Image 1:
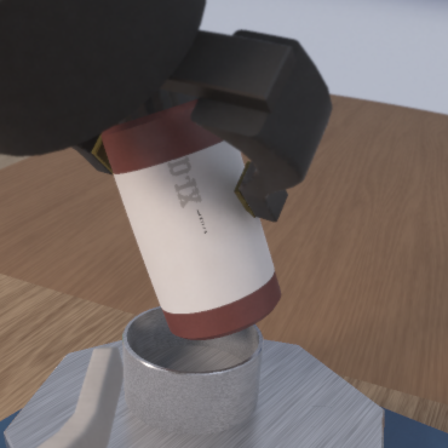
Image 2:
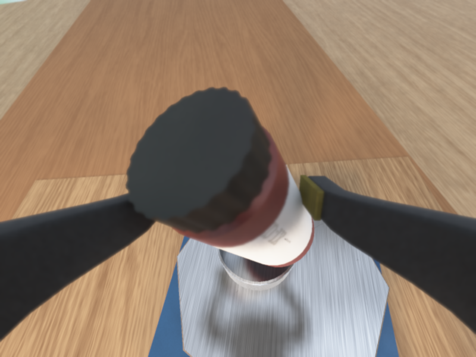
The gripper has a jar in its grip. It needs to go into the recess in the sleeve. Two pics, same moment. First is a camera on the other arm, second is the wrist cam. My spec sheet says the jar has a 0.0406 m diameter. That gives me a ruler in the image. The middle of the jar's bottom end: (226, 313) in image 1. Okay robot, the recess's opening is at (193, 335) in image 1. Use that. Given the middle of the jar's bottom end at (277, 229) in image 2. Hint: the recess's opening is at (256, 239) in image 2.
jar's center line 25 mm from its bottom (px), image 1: (204, 247)
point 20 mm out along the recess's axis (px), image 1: (195, 284)
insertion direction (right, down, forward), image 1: [-0.12, 0.87, 0.48]
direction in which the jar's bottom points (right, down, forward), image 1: [0.25, 0.87, 0.43]
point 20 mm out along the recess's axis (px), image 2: (256, 227)
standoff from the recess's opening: 11.3 mm
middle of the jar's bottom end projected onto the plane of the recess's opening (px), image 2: (276, 235)
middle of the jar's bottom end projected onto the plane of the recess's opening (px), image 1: (224, 342)
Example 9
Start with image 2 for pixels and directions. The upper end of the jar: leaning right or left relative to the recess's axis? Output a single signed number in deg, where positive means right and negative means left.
-19.7
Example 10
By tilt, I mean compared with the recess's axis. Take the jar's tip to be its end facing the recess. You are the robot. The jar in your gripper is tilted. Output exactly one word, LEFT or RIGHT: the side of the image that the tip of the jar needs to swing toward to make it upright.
LEFT
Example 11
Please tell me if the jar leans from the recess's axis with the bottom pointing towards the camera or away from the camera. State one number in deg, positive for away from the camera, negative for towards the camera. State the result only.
8.8
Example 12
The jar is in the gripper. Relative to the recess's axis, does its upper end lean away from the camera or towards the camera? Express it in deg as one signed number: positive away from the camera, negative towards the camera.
-8.8
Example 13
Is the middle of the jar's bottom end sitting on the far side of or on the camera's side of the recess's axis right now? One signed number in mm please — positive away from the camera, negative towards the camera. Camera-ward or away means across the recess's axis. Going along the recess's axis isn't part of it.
3.8
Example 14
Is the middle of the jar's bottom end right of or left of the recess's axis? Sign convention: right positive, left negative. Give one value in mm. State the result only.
11.4
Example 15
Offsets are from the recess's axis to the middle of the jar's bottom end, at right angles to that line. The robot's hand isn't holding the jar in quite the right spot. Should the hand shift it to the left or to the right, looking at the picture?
It should shift it to the left.
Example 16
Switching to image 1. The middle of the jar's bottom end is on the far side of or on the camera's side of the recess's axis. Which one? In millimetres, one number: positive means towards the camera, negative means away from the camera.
3.9
